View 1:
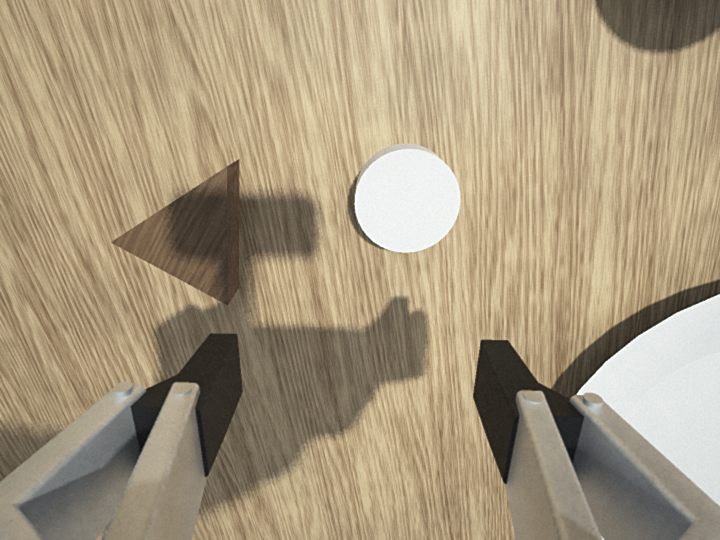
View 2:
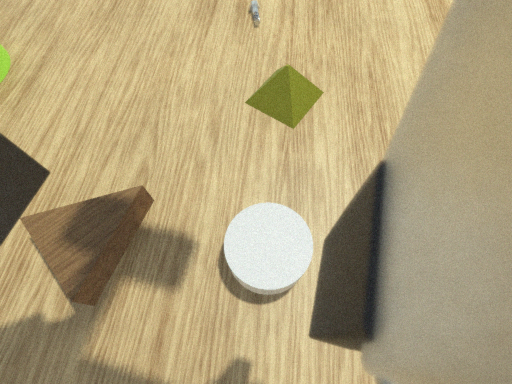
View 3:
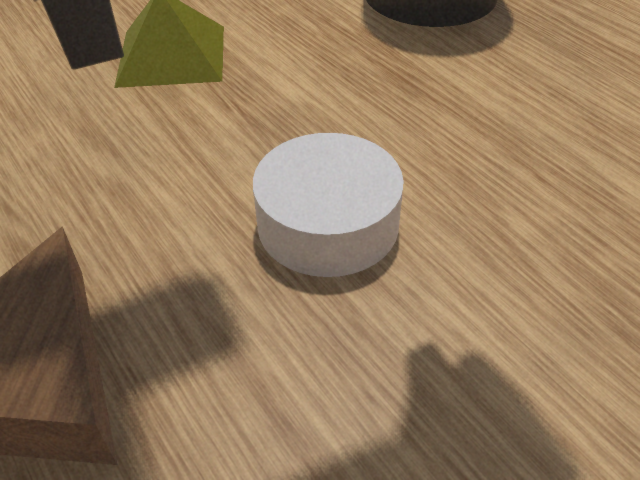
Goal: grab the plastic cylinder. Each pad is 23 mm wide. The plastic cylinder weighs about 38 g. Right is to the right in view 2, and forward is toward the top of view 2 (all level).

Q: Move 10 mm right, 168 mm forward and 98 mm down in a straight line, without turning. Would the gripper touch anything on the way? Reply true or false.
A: true
